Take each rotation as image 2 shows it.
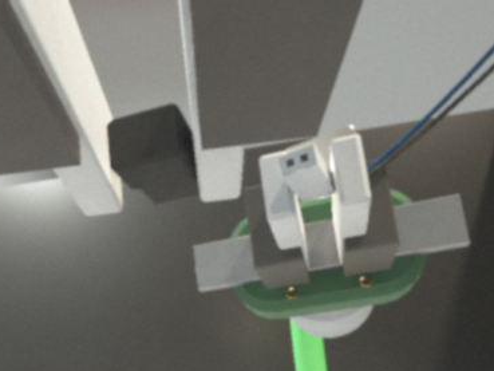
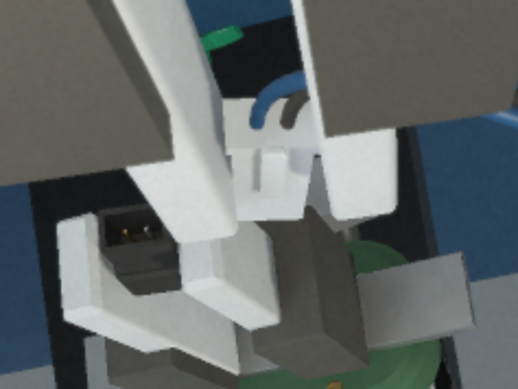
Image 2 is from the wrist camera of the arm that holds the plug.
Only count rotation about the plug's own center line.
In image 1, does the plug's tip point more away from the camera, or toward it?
toward
